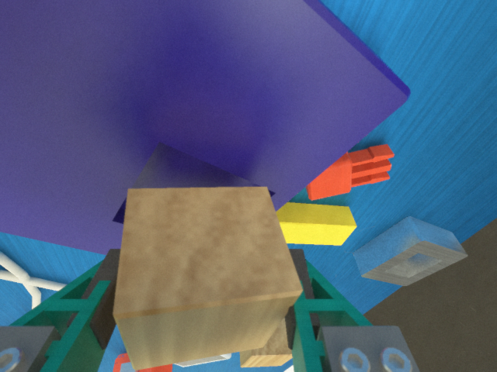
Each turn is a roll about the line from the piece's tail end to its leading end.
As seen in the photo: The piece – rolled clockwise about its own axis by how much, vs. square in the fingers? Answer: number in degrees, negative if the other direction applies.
11

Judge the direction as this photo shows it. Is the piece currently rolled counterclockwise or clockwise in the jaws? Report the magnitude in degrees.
clockwise, 11°

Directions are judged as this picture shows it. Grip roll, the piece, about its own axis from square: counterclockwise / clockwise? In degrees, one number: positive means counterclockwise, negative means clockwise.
-11

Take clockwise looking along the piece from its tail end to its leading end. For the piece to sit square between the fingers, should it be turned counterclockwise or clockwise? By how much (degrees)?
counterclockwise, 11°
